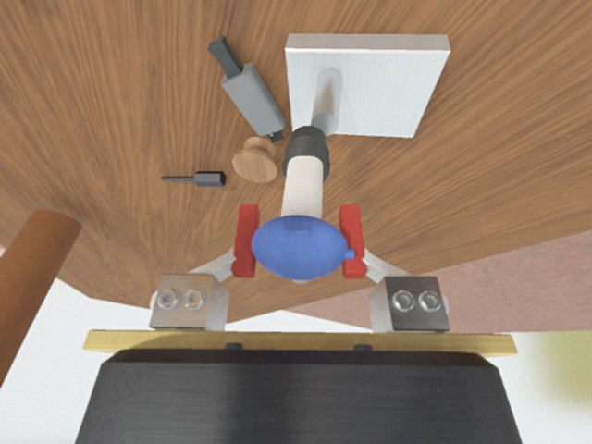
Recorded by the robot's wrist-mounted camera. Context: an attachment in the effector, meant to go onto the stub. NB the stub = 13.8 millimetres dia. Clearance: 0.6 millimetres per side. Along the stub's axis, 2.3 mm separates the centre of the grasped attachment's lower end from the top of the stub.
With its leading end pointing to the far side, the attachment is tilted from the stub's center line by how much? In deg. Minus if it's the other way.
9
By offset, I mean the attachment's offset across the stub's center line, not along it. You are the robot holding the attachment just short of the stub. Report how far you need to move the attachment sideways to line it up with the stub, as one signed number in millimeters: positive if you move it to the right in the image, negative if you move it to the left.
+7.0 mm
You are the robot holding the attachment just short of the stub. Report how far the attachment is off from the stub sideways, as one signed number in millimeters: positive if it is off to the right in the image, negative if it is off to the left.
-7.0 mm
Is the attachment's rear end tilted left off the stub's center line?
No
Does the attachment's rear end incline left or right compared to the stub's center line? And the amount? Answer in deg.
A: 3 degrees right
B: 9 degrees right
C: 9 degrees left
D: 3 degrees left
A
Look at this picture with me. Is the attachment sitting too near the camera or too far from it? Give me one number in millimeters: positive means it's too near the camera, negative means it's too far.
-9.9 mm
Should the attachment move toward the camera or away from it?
toward
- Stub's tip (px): [324, 124]
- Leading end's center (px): [308, 141]
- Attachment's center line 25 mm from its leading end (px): [305, 174]
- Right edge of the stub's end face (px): [338, 126]
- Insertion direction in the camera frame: [0.13, -0.88, 0.45]
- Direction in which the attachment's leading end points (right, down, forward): [0.08, -0.81, 0.58]
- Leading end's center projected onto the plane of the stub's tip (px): [308, 138]
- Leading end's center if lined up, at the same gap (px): [324, 128]
